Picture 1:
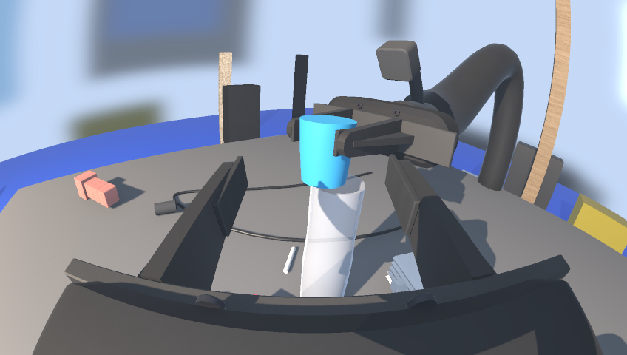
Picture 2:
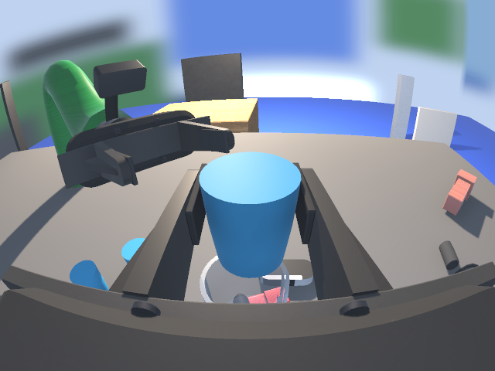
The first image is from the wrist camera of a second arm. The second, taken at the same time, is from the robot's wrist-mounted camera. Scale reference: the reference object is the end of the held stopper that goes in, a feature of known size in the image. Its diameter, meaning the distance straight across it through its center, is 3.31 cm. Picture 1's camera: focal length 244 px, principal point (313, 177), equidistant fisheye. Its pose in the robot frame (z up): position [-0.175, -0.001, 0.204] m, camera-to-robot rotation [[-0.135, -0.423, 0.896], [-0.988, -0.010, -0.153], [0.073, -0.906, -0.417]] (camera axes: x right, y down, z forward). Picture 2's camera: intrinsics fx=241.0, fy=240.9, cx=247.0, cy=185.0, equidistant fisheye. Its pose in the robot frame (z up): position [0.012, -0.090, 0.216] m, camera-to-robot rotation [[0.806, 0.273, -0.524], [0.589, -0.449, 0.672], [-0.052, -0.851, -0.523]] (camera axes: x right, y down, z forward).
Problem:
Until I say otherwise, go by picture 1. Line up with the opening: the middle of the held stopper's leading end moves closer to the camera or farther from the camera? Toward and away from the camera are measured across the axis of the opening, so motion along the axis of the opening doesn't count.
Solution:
Farther
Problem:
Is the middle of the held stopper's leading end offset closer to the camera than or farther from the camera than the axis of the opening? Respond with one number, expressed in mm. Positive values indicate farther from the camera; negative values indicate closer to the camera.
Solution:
-7.4
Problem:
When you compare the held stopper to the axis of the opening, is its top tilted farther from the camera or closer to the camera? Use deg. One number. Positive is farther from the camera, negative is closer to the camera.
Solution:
+2
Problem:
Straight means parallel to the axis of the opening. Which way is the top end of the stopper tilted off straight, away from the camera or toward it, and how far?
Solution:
Away from the camera, 2 degrees
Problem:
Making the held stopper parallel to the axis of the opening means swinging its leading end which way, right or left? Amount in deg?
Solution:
Left, 1°
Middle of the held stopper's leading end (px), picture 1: (323, 179)
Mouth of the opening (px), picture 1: (338, 181)
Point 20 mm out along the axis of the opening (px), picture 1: (341, 154)
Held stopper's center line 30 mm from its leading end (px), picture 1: (327, 134)
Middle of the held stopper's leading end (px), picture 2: (250, 251)
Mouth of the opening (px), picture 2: (244, 278)
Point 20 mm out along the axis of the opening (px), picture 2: (240, 246)
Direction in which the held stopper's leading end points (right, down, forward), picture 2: [0.02, 0.84, 0.54]
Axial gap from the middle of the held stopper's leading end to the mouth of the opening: 4.3 mm
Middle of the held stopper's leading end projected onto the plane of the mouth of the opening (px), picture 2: (251, 257)
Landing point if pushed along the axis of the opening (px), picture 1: (322, 184)
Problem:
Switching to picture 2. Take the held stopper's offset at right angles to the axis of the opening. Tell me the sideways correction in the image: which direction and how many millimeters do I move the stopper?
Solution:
Left, 3.8 mm
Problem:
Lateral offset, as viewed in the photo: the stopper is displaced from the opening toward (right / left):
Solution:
Right
